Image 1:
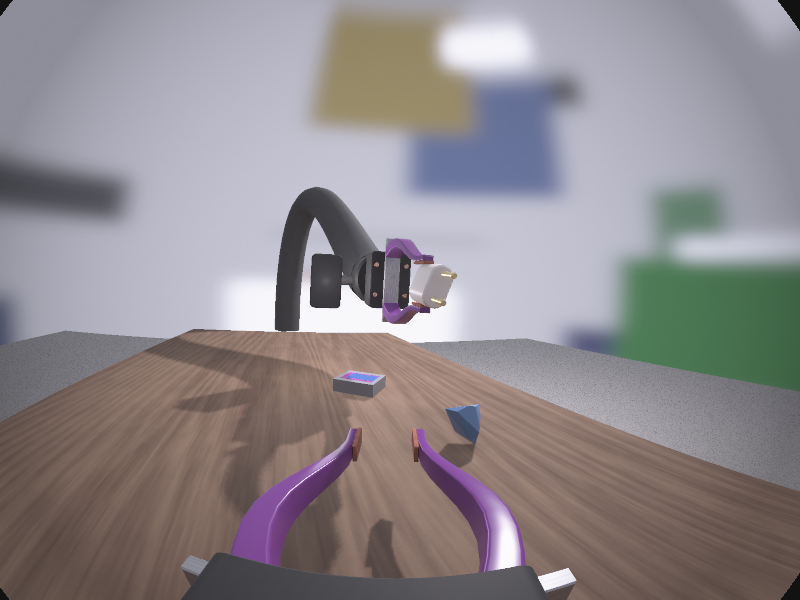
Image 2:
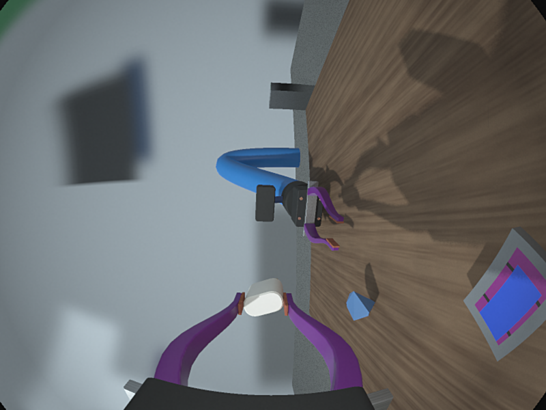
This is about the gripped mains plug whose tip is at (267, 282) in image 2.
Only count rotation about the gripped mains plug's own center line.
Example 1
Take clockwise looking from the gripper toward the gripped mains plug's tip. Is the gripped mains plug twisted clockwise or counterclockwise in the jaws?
Counterclockwise

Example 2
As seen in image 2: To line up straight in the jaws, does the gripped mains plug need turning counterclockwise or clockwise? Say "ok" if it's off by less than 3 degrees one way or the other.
Clockwise

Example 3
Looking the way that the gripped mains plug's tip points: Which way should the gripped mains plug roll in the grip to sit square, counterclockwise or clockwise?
Clockwise

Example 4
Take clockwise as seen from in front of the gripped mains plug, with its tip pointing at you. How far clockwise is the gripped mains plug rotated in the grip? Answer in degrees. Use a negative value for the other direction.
19

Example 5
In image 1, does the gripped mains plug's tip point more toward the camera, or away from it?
Toward
